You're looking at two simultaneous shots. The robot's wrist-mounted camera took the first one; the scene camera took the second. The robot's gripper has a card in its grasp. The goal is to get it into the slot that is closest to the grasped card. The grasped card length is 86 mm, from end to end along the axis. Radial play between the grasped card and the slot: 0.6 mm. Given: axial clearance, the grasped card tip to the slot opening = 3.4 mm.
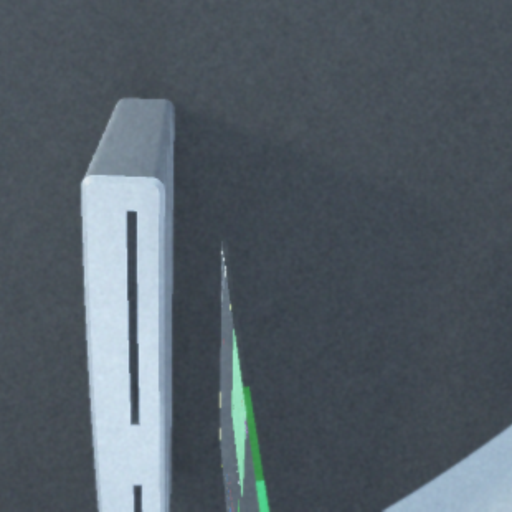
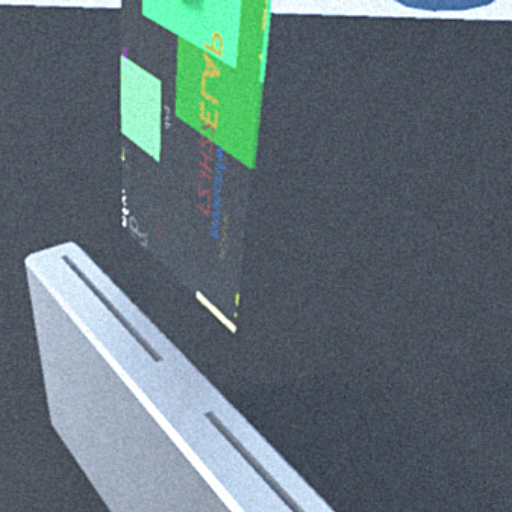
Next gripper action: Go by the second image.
Tilt the card's back end 3.2° left and 2.4° farther from the camera, pivoting on its tip. Move the card 18 mm left and 5 mm closer to the camera. Then push it straight in.
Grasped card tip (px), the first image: (223, 350)
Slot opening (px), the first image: (133, 328)
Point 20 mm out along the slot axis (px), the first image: (124, 386)
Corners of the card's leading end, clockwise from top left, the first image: (221, 246), (226, 246), (224, 434), (219, 434)
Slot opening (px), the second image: (107, 303)
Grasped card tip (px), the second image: (175, 275)
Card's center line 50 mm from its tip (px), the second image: (182, 81)
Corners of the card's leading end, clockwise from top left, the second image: (125, 229), (128, 228), (234, 329), (231, 330)
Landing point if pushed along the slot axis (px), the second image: (176, 286)
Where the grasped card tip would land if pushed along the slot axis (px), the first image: (222, 341)
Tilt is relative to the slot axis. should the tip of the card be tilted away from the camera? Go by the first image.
yes
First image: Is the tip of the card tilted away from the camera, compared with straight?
No
